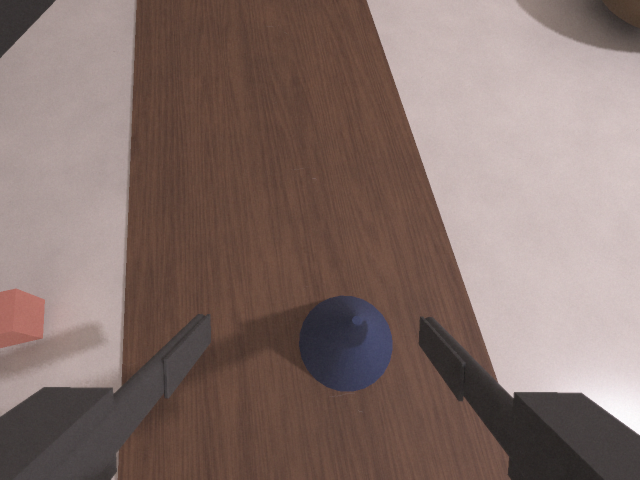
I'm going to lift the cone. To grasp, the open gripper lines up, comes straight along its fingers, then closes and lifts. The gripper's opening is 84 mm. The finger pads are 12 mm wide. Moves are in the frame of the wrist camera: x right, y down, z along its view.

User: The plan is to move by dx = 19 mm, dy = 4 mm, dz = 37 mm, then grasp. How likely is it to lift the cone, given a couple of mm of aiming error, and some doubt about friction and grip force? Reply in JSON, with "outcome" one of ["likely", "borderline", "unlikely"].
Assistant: {"outcome": "likely"}

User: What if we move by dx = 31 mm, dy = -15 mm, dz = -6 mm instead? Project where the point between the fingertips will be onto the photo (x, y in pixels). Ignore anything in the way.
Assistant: (394, 294)

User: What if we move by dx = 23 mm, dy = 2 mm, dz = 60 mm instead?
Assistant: (357, 306)

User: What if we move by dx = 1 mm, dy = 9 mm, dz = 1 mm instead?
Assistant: (317, 350)

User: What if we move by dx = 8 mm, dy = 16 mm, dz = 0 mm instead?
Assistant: (336, 368)
